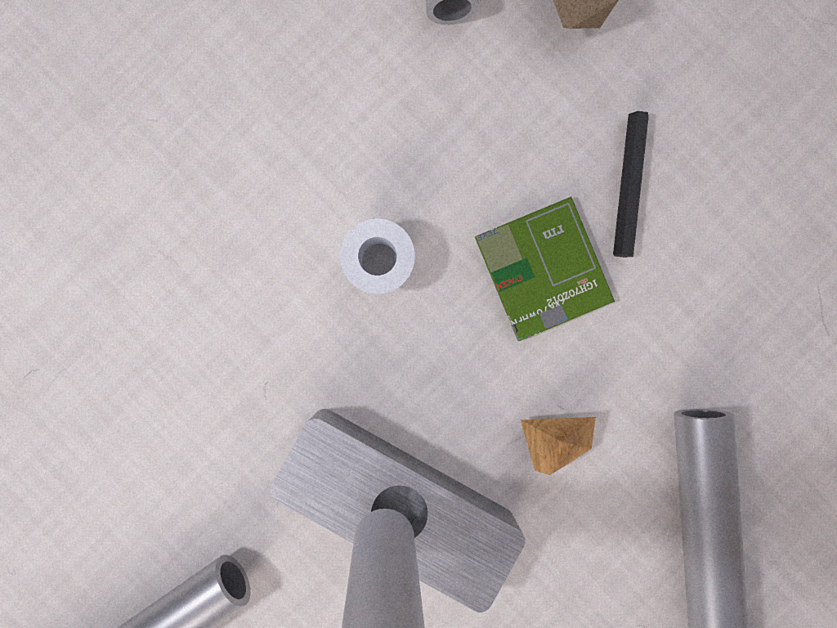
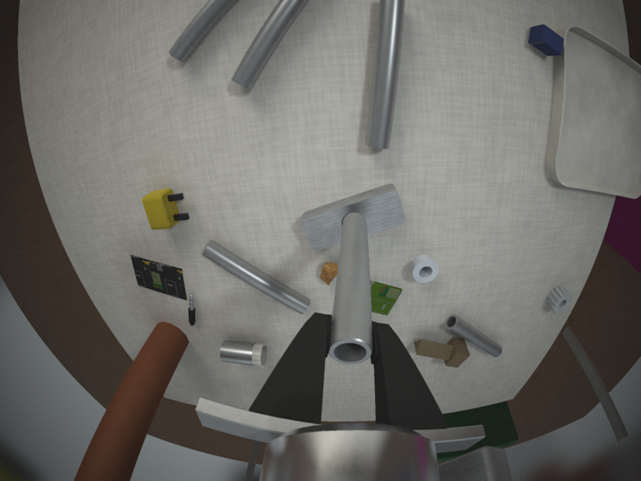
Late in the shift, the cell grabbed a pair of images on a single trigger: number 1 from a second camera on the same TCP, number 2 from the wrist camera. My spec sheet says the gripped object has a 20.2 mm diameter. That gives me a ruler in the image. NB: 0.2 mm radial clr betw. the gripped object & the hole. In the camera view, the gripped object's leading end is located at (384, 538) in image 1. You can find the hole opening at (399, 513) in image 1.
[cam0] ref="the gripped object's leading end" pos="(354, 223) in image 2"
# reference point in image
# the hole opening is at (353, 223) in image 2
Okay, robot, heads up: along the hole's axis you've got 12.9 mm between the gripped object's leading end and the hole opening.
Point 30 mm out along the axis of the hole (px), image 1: (398, 552)
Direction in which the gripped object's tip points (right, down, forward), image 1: [-0.05, -0.02, 1.00]
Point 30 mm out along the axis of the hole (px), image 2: (354, 239)
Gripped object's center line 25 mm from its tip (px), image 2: (354, 238)
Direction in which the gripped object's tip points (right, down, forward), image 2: [0.12, -0.50, 0.86]
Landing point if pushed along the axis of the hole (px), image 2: (354, 217)
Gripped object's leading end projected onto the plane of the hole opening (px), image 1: (385, 522)

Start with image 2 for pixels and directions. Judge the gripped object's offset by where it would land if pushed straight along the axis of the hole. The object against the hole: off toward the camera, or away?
toward the camera

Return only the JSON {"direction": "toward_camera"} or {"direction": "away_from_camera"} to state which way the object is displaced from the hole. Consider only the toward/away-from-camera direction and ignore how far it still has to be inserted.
{"direction": "toward_camera"}

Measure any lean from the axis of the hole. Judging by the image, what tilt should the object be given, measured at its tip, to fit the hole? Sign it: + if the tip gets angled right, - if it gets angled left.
-2°

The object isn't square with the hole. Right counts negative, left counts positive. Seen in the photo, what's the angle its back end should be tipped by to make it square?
-2°

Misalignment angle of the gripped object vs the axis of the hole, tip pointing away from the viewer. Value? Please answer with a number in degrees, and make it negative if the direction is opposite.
0

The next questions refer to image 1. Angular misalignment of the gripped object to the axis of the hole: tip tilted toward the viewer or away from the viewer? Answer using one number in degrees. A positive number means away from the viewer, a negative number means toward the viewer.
-1
